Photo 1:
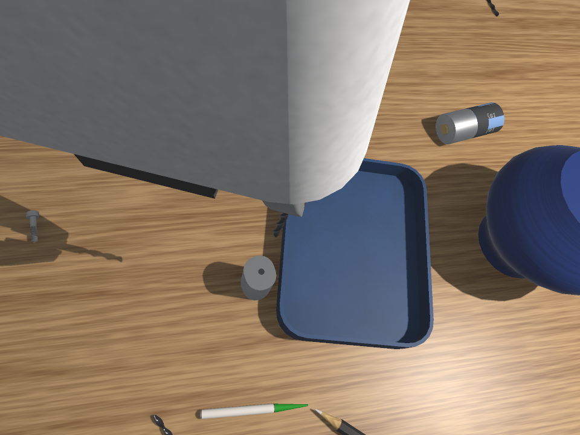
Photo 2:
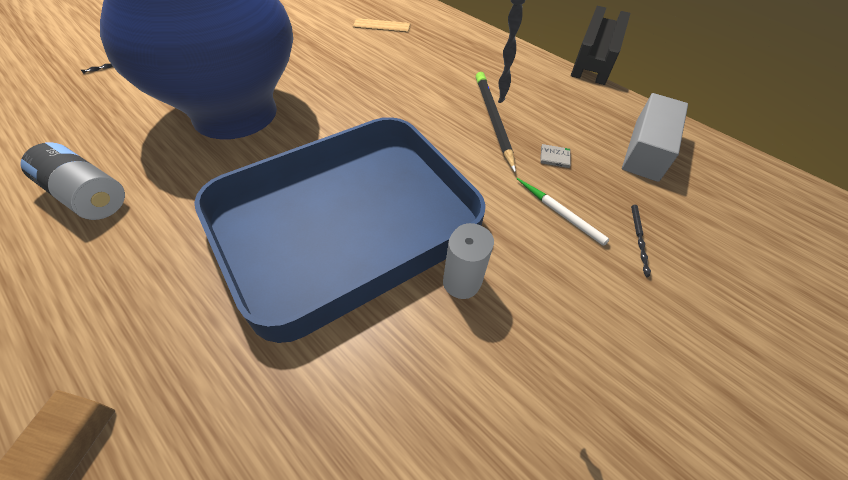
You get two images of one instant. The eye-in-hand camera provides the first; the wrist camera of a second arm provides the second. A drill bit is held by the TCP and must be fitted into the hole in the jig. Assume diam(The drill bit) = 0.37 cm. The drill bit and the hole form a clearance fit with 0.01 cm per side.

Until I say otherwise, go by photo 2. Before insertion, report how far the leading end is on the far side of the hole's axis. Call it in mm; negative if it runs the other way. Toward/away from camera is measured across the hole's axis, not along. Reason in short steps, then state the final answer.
Photo 2: leading end at [501, 100], hole at [469, 241]
Photo 1: leading end at [275, 233], hole at [261, 271]
Let g be the gap along the axis, d the offset away from photo 2's camera, and s the offset to the right in photo 2
s ≈ 0.6 mm
In photo 2 it looks 45.4 mm out along the axis: 0.61 g + 0.8 d = 45.4
In photo 1 it looks -0.6 mm across the axis (right is positive): 0.85 d - 0.53 s = -0.6
Solving: g = 74.9 mm, d = -0.3 mm
Final answer: -0.3
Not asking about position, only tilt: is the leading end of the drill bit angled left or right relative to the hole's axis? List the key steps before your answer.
Leading end at [501, 100]
20 mm back along its center line: [512, 35]
If it were straight, that would be at [515, 36]
The difference has a component of 3.6 px left
At about 3.68 px/mm, that's 3.6 / 3.68 = 1.0 mm
Its rear end leans asin(1.0 / 20) = 3° that way, so its leading end points right
Final answer: Right
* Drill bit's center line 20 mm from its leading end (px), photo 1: [282, 217]
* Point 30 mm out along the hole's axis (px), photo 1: [266, 259]
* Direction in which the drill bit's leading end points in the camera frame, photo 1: [-0.20, 0.39, 0.90]
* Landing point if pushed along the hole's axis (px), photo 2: [470, 241]
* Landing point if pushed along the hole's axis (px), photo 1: [260, 271]
